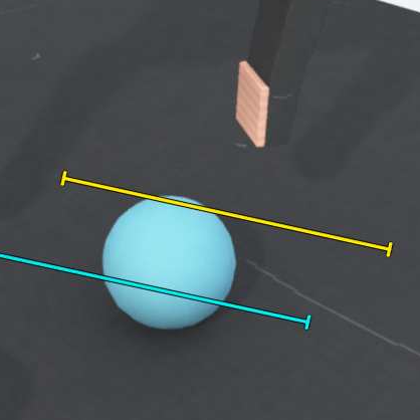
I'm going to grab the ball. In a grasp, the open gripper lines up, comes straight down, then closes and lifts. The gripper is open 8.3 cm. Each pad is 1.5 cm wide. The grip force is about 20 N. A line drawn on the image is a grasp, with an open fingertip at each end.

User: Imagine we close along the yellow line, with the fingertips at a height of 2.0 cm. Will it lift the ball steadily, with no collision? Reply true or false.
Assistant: false
